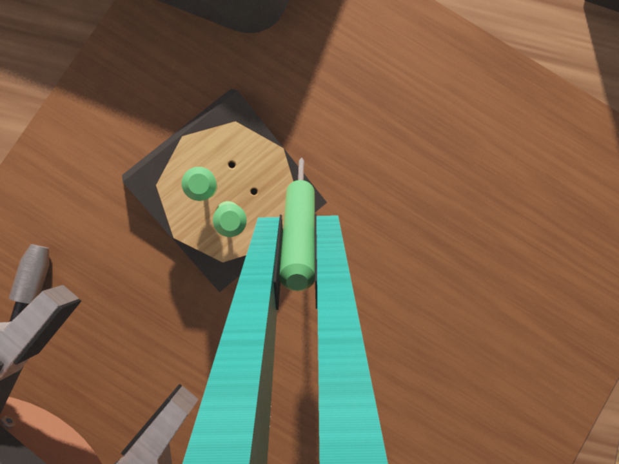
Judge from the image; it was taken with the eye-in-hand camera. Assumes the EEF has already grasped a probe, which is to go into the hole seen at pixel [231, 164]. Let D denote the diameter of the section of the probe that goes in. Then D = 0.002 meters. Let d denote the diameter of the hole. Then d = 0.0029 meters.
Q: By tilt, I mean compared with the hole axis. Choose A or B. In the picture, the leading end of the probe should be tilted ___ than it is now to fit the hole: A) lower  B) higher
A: A
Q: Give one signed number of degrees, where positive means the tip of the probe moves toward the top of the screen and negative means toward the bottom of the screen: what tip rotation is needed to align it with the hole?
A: -30
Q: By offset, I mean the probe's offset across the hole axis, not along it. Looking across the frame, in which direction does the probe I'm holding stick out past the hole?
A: To the right.
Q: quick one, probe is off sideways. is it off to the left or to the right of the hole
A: to the right
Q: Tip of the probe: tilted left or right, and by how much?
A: Right by 9°
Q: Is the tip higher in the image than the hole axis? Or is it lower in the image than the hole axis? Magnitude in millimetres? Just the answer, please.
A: 2.4 mm higher
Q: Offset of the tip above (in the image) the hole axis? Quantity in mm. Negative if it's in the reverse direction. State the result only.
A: +2.4
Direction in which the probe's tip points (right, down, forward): [0.00, -0.57, 0.82]
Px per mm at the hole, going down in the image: 2.5
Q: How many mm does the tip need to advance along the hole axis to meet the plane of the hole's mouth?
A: Can't tell exactly from nearly end-on: roughly 5 to 27 mm. A side view would settle it.
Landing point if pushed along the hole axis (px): [298, 159]
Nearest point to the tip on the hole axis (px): [232, 163]
